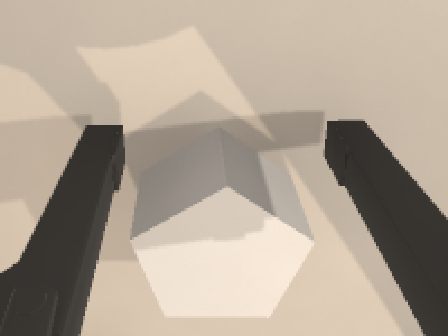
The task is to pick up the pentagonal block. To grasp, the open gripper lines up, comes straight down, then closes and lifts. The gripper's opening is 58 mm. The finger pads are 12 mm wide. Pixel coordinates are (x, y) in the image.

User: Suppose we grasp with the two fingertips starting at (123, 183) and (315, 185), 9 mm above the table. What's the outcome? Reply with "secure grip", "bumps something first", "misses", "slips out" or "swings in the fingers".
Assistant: secure grip
